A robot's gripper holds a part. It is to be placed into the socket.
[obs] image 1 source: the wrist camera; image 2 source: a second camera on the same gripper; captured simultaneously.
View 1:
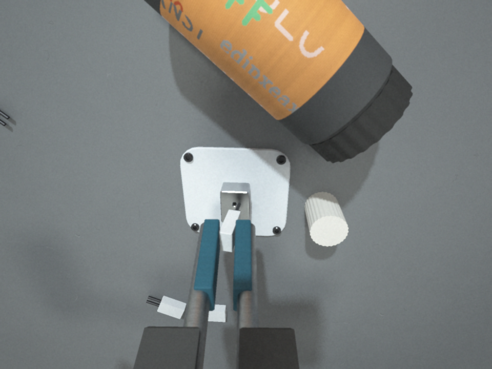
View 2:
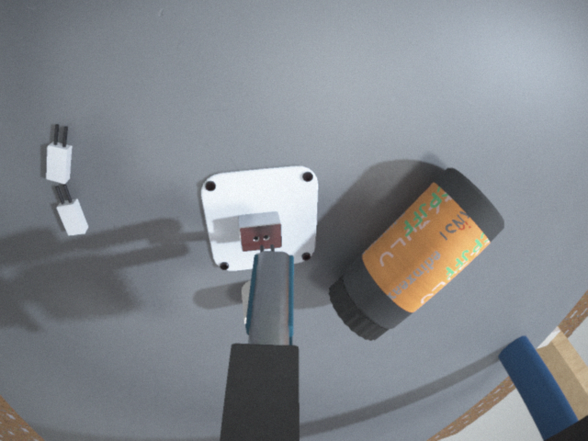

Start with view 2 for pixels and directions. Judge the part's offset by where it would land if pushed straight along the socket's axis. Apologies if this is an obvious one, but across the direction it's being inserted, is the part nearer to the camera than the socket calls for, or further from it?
further

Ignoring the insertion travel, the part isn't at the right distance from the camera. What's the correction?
Bring it closer to the camera.

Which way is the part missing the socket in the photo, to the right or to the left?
It's missing it to the right.

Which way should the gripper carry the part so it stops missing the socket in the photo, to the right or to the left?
It should carry it to the left.

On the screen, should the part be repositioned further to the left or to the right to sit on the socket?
It should be repositioned further to the left.
